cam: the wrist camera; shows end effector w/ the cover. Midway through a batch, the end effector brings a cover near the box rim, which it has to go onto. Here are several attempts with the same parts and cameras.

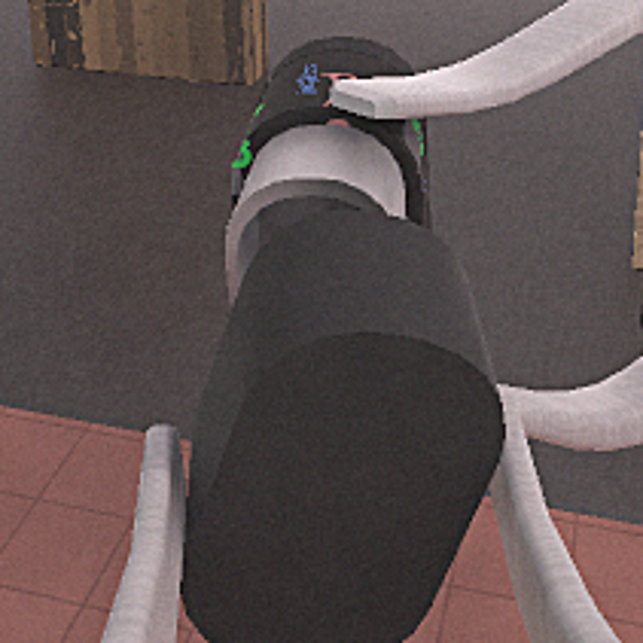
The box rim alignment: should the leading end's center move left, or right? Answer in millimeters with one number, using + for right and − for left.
-2
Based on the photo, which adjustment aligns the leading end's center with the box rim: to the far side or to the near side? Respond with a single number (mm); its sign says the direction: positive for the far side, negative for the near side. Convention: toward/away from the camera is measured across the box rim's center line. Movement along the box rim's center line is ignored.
1
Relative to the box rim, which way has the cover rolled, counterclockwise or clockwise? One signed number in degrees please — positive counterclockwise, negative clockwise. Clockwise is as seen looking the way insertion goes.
-21.6
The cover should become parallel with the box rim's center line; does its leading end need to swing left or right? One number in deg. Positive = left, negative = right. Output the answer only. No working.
-9.2
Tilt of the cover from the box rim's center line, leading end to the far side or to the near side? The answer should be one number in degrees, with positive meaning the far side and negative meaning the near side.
-5.4
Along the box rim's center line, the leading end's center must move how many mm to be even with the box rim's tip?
11 mm

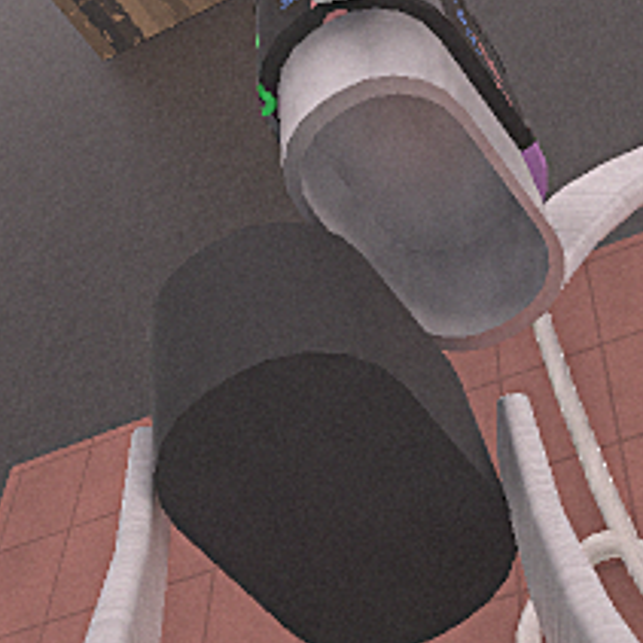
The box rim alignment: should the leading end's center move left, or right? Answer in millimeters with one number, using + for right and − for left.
17
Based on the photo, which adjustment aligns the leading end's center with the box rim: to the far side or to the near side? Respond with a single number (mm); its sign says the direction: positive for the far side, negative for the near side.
-17
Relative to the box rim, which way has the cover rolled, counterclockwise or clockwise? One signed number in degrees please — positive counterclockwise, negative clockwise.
-1.3
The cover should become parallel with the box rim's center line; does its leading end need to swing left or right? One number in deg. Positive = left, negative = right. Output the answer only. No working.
-5.6
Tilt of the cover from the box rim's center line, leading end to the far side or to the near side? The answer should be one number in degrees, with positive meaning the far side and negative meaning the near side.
-1.3
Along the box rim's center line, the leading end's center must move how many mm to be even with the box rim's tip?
2 mm

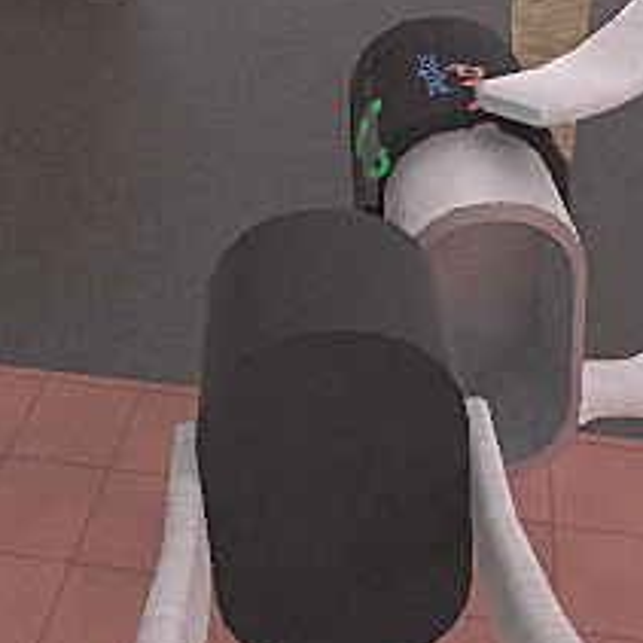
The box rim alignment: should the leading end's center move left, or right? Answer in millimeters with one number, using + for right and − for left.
21
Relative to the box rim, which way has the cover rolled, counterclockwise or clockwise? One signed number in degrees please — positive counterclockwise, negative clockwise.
1.3
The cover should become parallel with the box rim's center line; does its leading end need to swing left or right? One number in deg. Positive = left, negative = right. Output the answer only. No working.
-0.6
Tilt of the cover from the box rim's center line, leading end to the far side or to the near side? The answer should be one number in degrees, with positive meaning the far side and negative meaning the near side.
-1.4
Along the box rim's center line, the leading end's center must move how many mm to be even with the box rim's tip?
1 mm

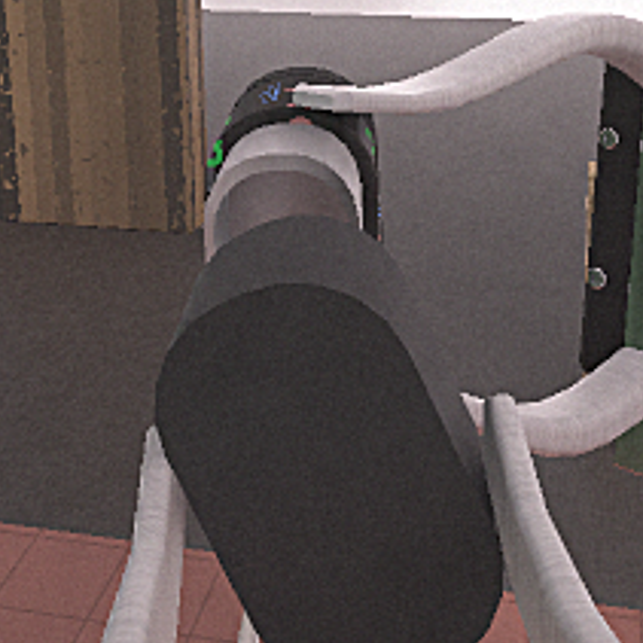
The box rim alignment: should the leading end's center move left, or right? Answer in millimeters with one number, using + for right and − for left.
-9
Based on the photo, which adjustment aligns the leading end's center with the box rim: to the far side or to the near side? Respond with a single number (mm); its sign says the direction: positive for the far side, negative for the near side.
-1
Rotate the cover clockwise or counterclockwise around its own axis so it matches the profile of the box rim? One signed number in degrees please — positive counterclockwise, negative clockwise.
-21.7
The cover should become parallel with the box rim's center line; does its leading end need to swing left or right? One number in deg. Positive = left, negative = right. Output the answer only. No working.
0.0
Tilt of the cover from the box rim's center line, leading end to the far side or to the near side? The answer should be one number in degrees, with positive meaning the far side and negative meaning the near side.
0.0
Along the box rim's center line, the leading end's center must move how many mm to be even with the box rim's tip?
29 mm

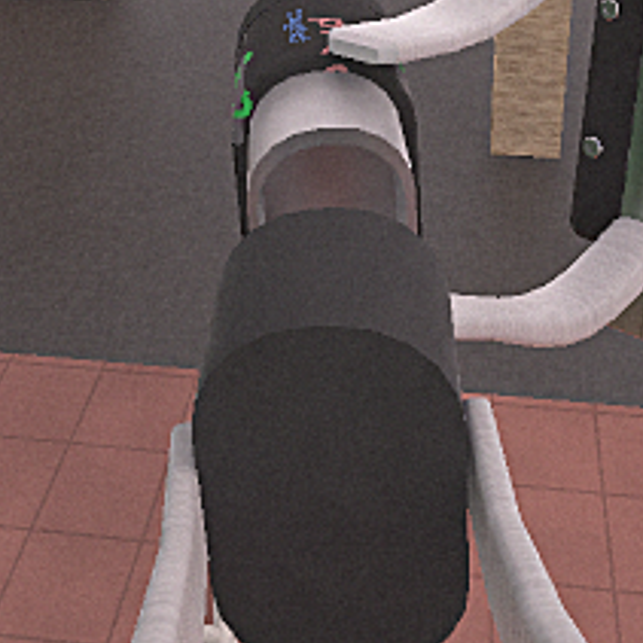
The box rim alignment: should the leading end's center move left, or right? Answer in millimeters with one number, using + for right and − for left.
1
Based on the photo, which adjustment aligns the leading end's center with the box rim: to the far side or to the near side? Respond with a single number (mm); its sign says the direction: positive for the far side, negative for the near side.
-2
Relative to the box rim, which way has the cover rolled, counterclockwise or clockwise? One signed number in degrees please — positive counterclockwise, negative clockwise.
0.0
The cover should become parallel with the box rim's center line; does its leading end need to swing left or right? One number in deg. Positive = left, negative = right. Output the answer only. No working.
4.7
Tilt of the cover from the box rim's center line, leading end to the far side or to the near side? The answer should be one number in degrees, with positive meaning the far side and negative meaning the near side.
-0.4
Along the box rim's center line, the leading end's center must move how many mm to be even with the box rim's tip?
20 mm

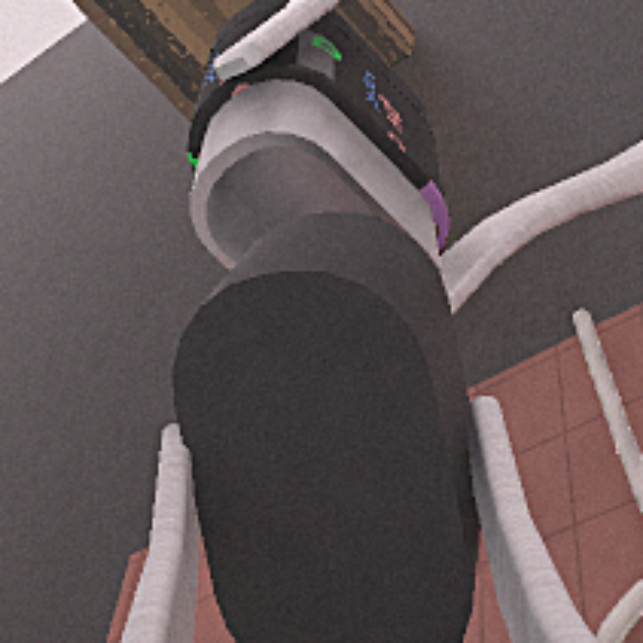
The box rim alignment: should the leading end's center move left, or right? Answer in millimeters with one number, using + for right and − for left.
-5
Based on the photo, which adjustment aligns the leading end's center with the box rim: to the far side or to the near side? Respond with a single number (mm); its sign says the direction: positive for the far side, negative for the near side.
-5
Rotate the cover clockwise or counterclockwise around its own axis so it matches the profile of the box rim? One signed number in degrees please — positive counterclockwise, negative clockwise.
29.2
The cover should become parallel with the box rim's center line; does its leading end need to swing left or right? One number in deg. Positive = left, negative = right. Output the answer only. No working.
10.6
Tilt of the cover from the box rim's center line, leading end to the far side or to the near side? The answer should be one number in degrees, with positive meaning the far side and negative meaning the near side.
13.0
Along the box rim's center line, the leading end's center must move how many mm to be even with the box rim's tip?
25 mm
